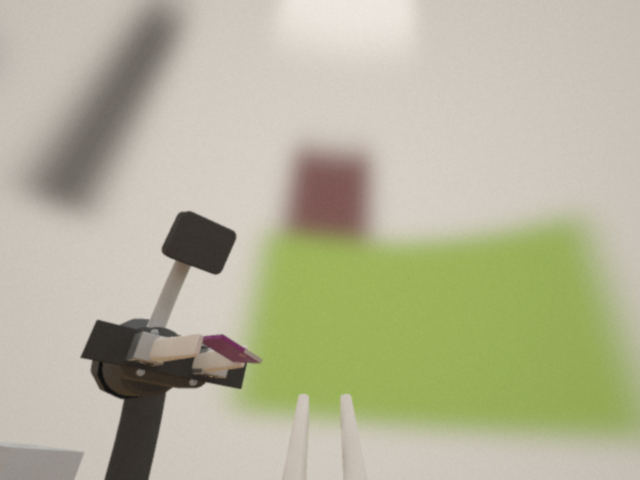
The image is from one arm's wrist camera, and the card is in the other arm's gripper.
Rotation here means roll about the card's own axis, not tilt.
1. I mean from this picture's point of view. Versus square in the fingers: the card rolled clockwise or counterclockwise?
Clockwise

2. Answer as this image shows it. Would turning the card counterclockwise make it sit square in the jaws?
Yes

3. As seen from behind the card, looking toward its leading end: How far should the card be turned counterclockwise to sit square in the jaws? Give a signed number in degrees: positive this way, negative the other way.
-16
